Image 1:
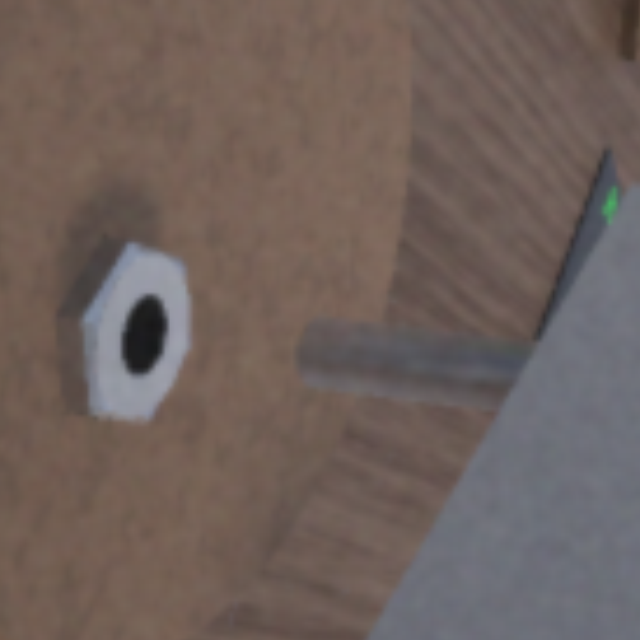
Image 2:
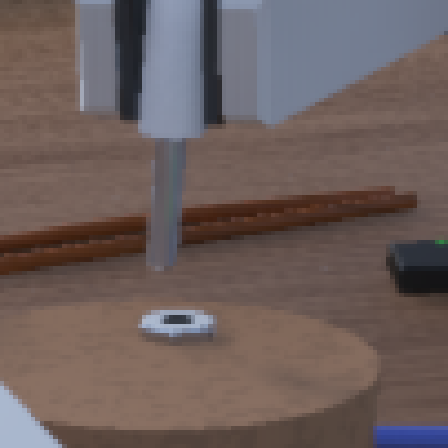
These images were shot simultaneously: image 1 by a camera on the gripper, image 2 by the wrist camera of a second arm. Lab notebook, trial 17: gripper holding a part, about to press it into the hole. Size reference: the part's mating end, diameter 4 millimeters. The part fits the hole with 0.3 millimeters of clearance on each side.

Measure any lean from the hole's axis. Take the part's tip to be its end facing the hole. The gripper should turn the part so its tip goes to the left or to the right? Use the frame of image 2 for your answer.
So the tip goes to the right.
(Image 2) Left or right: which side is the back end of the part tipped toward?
Right
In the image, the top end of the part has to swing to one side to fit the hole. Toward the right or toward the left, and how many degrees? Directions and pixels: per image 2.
Toward the left, 2.3°
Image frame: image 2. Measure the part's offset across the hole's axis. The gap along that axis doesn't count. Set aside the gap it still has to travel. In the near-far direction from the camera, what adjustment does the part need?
Move it farther from the camera.
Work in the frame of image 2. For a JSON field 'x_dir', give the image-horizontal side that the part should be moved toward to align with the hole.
right
